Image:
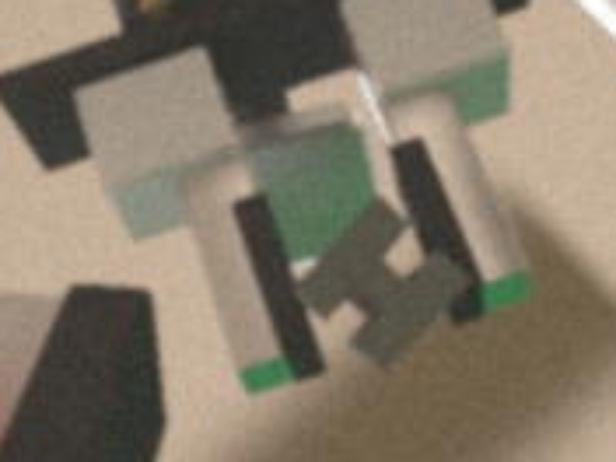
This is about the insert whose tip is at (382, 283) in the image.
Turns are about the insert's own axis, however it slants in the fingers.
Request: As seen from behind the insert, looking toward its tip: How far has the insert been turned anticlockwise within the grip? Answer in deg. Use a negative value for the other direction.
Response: -28
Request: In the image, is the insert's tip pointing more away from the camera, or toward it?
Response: Toward
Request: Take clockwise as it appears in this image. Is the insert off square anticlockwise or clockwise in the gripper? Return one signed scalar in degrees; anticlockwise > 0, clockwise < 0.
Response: +28
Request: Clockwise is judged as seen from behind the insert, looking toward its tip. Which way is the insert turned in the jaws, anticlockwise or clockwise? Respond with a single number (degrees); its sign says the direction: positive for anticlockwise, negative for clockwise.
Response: -28
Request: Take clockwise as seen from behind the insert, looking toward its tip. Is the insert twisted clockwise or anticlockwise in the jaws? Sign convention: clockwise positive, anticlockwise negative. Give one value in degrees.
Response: +28
